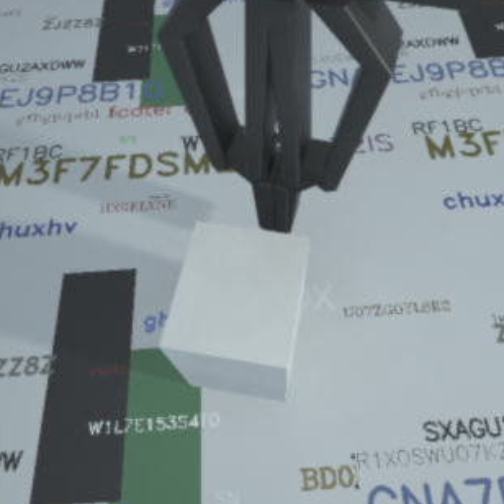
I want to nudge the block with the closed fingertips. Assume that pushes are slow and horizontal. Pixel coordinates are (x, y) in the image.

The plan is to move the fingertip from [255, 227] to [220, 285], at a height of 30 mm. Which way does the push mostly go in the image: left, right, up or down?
down

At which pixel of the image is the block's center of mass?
[244, 318]

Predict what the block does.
It slides, and turns counterclockwise by about 15° (seen from above).
